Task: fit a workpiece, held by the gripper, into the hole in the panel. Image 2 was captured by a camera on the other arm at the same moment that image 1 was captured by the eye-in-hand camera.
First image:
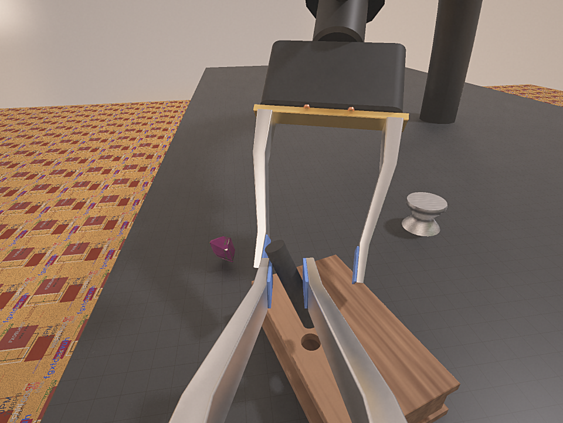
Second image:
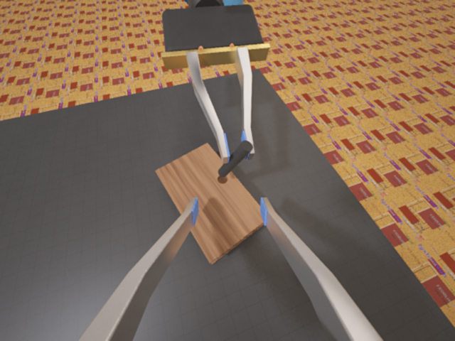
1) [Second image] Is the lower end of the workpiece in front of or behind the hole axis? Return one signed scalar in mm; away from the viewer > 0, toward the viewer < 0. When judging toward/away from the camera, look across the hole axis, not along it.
-0.9
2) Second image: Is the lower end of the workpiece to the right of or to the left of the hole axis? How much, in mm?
0.2 mm right
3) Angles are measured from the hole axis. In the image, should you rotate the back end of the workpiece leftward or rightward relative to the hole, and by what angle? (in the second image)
Leftward, 22.9°
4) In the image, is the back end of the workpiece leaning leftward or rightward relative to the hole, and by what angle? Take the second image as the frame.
Rightward, 22.9°
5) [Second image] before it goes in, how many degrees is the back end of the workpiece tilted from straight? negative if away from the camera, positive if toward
+3.1°
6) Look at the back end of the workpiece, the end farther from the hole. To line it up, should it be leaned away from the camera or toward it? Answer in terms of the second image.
Away
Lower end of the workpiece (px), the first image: (311, 321)
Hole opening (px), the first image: (310, 341)
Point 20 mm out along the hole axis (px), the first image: (312, 319)
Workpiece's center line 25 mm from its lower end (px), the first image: (295, 288)
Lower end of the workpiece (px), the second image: (222, 172)
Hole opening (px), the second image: (222, 179)
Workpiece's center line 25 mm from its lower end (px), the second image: (232, 161)
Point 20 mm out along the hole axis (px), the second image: (222, 170)
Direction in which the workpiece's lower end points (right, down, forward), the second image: [-0.40, 0.42, 0.82]
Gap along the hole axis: 17.2 mm
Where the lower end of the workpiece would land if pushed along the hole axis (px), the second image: (222, 179)
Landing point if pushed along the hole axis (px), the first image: (310, 340)
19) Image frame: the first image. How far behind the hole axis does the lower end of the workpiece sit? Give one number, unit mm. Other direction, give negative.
0.9
